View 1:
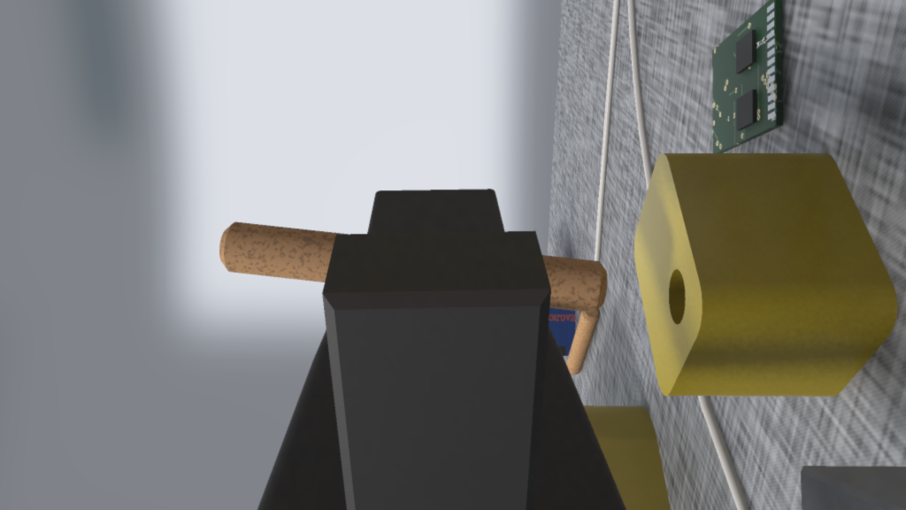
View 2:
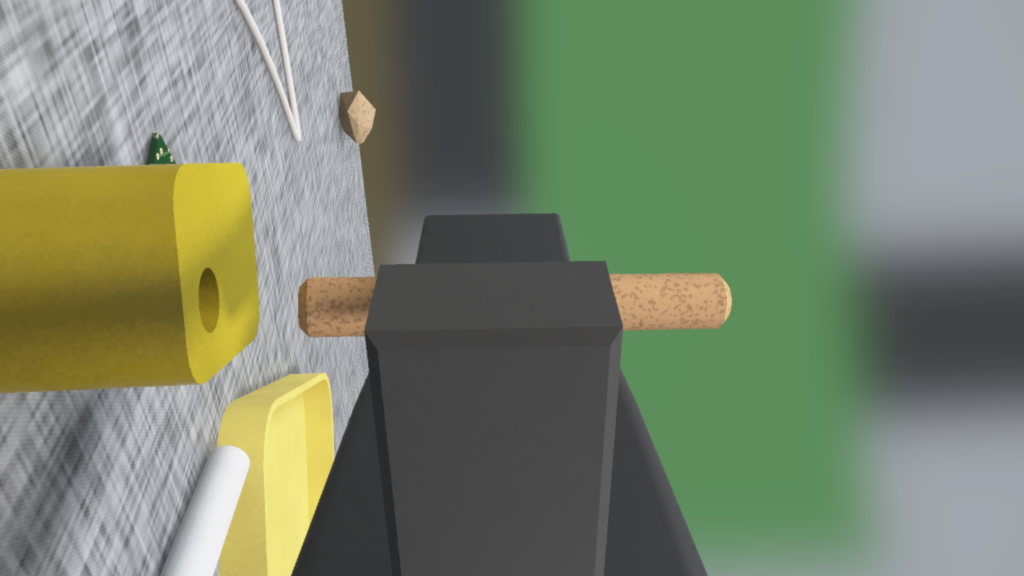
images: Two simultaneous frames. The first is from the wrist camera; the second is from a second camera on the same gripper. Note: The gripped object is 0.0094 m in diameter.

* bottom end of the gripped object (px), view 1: (603, 287)
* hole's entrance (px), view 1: (676, 296)
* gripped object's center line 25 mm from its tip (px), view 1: (466, 272)
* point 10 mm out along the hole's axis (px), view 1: (621, 296)
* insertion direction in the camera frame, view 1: [1.00, 0.00, -0.01]
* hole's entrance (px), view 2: (209, 300)
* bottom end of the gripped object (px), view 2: (299, 307)
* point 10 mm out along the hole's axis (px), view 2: (275, 297)
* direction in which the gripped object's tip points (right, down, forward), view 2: [-0.99, 0.01, -0.16]
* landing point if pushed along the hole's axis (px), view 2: (211, 310)
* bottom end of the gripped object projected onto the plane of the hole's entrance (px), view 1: (678, 288)

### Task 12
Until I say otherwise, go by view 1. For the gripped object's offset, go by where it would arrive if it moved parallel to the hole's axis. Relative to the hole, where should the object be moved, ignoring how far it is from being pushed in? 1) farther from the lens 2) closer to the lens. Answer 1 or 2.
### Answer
1

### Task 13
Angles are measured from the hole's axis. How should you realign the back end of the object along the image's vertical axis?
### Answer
Tilt it down

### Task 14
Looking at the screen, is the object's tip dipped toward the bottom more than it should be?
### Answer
Yes

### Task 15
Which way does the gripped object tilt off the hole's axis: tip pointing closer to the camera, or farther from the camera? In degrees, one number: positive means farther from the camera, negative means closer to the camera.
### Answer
-1

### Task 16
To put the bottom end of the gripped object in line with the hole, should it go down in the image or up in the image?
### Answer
down

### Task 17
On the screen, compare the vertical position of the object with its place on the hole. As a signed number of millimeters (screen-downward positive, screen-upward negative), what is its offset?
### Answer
-1.6 mm
